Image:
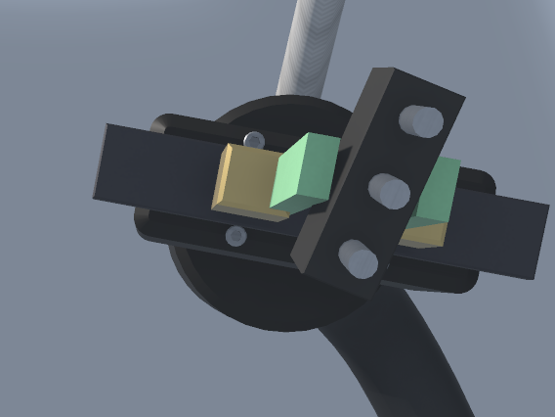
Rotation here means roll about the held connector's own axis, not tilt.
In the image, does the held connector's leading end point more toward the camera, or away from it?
Toward

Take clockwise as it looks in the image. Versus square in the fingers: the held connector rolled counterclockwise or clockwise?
Clockwise

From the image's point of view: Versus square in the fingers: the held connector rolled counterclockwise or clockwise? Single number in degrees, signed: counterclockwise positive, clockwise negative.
-12

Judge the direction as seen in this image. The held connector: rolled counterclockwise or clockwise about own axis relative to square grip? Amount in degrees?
Clockwise, 12 deg
